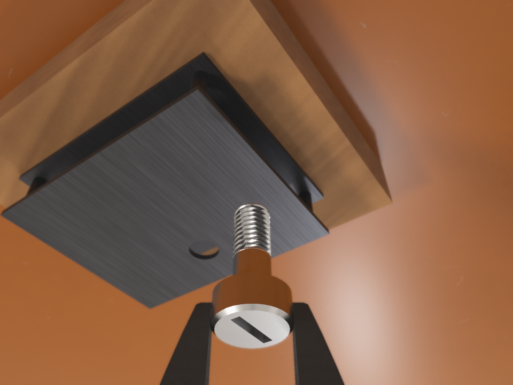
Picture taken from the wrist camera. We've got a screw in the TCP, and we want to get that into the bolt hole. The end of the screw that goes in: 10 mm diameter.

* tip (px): [252, 214]
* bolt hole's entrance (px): [204, 250]
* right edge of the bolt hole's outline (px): [219, 251]
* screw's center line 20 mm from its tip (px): [252, 274]
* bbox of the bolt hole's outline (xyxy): [188, 240, 219, 259]
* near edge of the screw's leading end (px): [253, 202]
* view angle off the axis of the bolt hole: 52°
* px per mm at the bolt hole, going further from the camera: 1.6
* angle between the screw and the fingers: 0°
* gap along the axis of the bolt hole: 22 mm
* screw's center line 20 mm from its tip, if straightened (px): [252, 274]
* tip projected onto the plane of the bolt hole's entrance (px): [252, 161]
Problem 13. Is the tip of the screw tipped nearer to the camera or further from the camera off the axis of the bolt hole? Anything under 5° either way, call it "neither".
neither
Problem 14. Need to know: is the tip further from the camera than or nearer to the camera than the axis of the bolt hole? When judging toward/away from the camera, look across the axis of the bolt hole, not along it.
nearer
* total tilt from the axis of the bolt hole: 0°
